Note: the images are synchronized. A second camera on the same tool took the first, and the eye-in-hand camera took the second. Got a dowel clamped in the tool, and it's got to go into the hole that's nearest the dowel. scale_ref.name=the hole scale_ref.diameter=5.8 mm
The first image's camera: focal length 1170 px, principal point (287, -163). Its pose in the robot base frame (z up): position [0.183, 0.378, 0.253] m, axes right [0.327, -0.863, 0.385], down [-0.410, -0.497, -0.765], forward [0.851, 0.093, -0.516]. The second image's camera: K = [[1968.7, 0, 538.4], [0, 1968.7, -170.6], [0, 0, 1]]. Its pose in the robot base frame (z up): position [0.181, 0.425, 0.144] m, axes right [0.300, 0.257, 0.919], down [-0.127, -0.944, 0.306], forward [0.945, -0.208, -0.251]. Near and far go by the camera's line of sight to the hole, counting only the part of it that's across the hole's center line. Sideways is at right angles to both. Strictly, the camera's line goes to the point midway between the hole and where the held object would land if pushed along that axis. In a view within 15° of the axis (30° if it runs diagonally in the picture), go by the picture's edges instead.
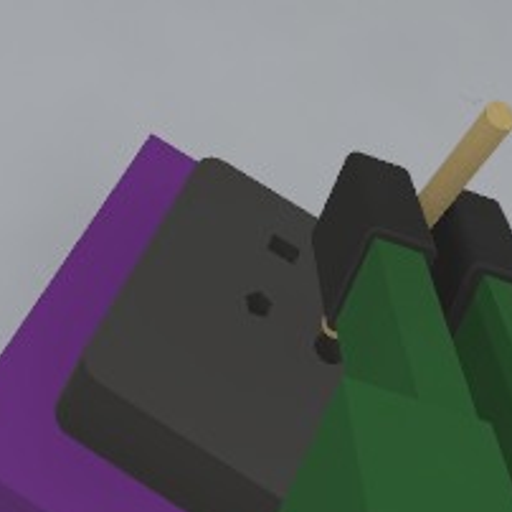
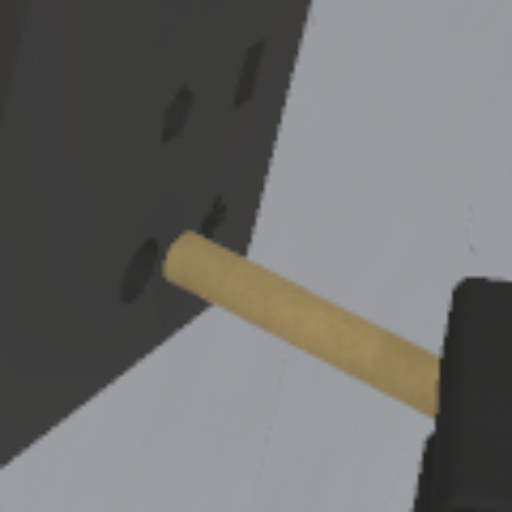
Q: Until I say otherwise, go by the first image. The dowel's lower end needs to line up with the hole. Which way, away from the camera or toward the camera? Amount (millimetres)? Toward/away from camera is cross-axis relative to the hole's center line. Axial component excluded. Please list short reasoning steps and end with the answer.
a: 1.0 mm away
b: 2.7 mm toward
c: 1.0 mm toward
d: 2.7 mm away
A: The first image: tip at (334, 325), hole at (329, 348)
The second image: tip at (181, 256), hole at (139, 271)
Let g be the gap along the axis, d the offset away from the first image's camera, and s the offset to the right in the first image
s ≈ -1.8 mm
In the first image it looks 3.4 mm out along the axis: 0.64 g + 0.77 d = 3.4
In the second image it looks 2.7 mm out along the axis: 0.94 g + 0.34 d + 0.1 s = 2.7
Solving: g = 2.1 mm, d = 2.7 mm
Answer: b
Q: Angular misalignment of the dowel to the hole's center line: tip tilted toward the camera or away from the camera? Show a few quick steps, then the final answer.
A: If it were straight, the dowel would be seen about 41° from end-on
It's seen about 30° from end-on
Its tail end leans 41 - 30 = 11° toward the camera, so its tip points away from the camera
Answer: Away
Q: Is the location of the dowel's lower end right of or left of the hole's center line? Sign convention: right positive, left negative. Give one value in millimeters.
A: -1.8
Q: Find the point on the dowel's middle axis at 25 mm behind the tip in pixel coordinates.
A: (384, 261)
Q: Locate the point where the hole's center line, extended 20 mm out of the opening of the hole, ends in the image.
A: (378, 282)
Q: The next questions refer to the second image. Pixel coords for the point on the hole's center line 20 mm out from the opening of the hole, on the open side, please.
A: (352, 359)
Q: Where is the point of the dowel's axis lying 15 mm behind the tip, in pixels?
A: (322, 329)
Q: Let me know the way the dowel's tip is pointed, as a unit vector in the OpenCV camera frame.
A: [-0.85, -0.31, 0.43]
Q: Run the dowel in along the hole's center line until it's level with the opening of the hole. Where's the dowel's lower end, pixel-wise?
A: (159, 247)
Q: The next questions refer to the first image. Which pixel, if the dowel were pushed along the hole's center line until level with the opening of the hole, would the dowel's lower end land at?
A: (329, 331)
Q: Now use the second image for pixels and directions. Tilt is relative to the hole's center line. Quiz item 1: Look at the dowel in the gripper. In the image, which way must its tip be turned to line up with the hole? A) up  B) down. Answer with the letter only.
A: B
